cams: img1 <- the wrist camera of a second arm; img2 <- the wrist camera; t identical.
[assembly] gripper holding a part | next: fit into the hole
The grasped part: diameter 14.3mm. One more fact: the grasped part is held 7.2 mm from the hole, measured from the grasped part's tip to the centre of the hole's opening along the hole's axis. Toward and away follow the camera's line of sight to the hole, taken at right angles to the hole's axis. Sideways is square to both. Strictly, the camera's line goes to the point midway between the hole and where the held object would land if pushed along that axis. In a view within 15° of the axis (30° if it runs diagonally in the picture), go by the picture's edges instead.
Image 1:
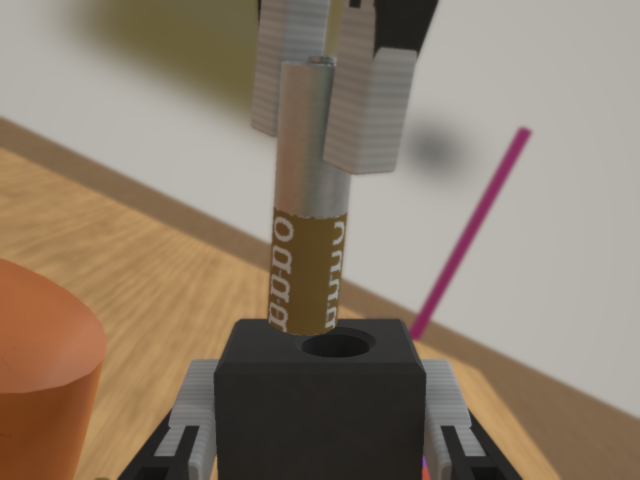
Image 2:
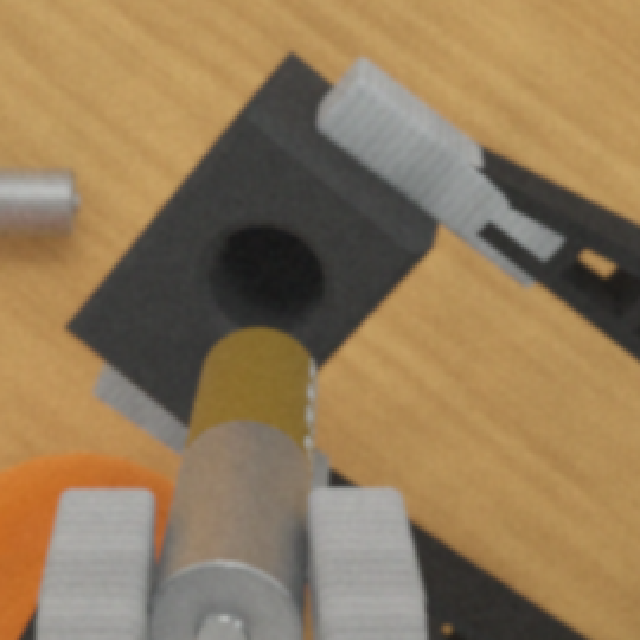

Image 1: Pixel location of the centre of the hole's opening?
(335, 341)

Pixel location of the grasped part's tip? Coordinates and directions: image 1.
(302, 320)

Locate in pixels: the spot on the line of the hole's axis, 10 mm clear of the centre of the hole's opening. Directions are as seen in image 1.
(335, 297)

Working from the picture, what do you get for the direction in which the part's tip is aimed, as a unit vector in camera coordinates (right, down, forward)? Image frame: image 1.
[-0.08, 0.95, 0.31]

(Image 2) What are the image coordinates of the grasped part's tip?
(259, 379)

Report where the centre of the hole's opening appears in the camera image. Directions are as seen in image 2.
(263, 285)

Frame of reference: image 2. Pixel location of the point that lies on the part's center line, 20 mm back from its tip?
(248, 461)

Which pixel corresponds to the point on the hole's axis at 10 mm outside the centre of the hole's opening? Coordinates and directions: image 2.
(247, 316)

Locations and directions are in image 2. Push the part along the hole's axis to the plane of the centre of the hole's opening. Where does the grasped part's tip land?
(271, 355)

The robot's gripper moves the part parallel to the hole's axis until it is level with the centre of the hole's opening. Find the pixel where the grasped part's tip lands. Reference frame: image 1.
(302, 353)

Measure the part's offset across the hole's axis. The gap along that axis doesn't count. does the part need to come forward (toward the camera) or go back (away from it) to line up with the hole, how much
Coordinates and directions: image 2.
forward, 8 mm

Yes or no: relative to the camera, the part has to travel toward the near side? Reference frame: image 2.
Yes

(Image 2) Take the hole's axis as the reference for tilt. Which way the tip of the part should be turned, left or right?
It should be turned to the right.

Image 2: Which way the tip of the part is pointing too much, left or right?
It points too much to the left.

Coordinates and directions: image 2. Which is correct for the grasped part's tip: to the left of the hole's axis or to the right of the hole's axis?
right

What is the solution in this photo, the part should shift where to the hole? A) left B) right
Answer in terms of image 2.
A
